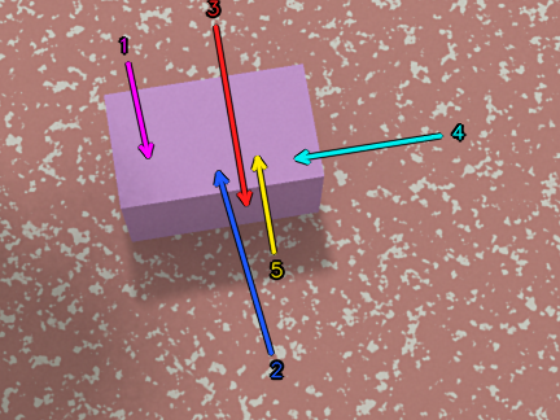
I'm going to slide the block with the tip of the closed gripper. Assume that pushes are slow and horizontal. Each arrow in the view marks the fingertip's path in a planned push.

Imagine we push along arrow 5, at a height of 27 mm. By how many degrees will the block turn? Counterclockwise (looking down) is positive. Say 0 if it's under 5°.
28

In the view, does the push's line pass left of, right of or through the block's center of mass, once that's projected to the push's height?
Right of it

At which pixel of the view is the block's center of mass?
(215, 155)
